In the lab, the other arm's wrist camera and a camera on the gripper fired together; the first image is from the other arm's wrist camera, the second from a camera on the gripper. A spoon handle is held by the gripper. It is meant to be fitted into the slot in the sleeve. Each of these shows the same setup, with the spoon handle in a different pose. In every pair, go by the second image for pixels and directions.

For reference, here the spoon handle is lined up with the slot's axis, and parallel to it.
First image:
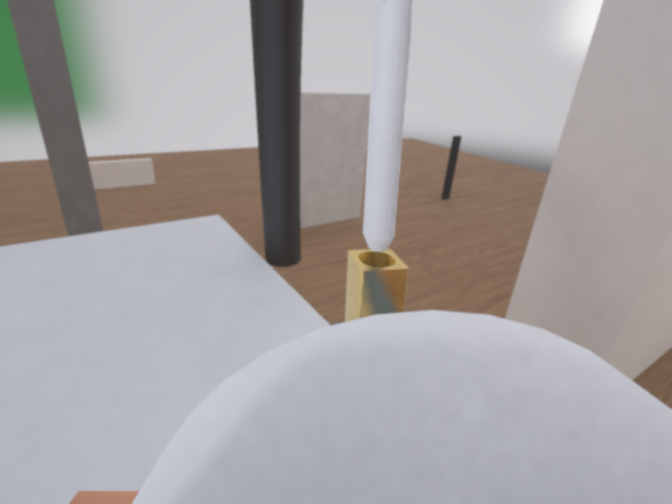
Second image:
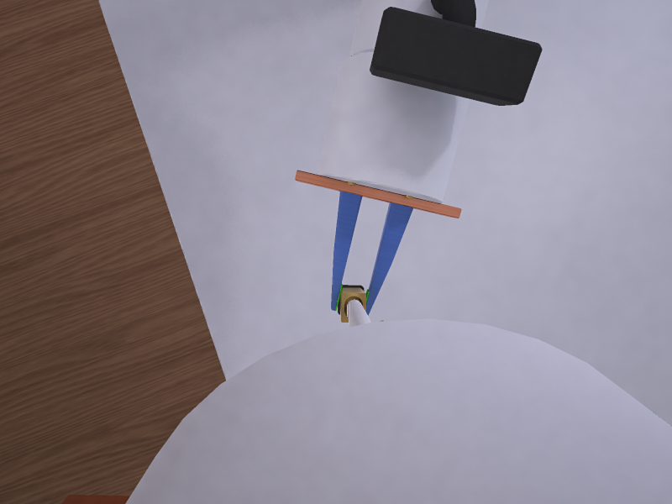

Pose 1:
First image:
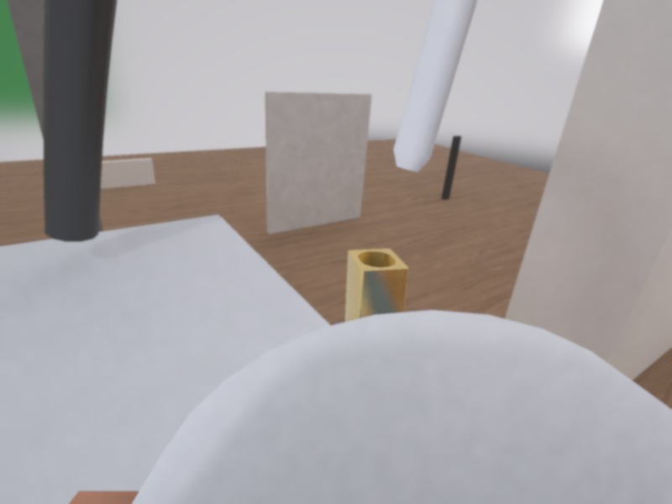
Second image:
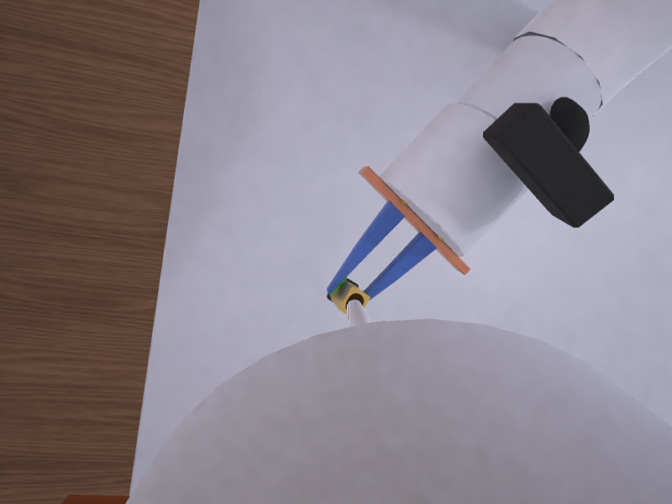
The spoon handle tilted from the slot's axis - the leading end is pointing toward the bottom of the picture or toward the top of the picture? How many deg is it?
down, 6.1 degrees
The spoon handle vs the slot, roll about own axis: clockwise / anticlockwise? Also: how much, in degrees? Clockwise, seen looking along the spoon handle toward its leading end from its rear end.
anticlockwise, 27.3 degrees
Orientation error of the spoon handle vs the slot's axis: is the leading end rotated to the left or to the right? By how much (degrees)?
right, 9.9 degrees

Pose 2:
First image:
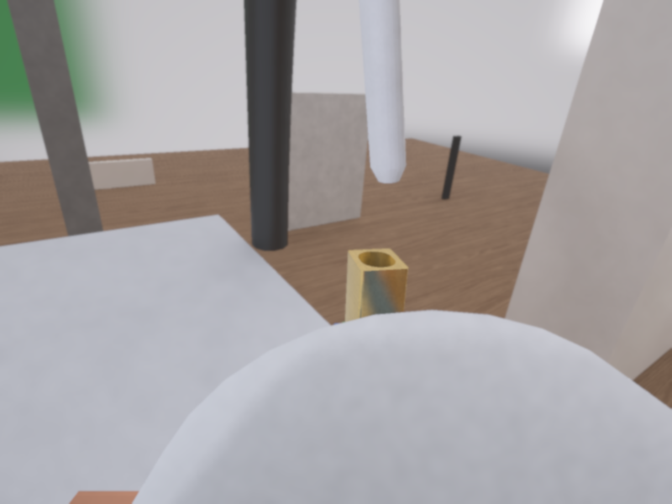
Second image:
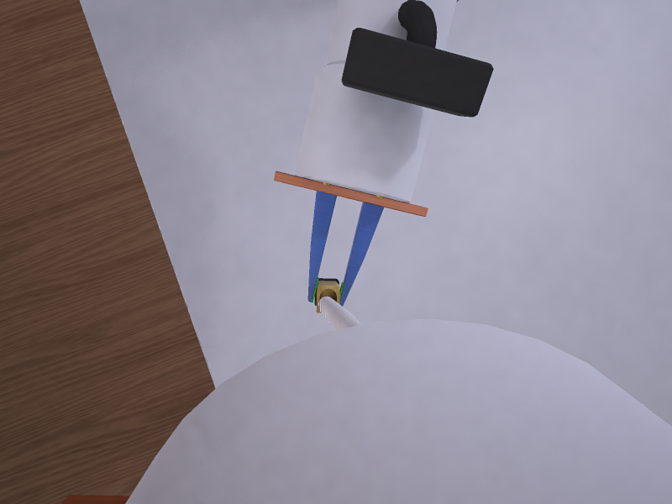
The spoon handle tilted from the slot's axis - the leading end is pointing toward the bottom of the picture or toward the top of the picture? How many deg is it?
up, 0.3 degrees
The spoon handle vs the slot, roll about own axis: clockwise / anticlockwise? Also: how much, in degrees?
anticlockwise, 13.8 degrees
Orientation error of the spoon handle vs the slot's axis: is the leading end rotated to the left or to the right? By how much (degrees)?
left, 7.7 degrees
